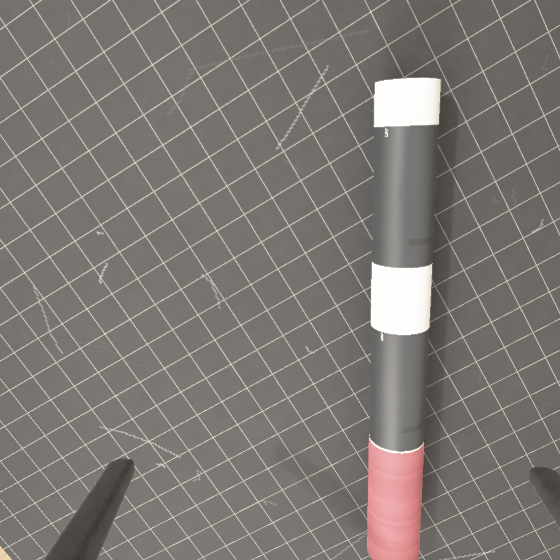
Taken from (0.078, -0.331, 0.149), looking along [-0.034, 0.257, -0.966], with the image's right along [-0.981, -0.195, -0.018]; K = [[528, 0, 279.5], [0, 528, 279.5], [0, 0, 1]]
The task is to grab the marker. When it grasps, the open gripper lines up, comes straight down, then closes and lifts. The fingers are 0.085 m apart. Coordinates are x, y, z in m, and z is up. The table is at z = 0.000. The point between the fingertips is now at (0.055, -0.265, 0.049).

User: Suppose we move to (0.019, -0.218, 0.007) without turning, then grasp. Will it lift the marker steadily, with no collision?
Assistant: Yes

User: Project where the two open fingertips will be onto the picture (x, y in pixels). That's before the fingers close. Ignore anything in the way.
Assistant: (265, 534) and (533, 540)

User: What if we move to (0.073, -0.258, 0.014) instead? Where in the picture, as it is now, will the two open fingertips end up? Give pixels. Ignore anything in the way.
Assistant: (103, 403) and (404, 409)

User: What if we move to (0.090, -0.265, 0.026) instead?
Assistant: (27, 387) and (358, 393)
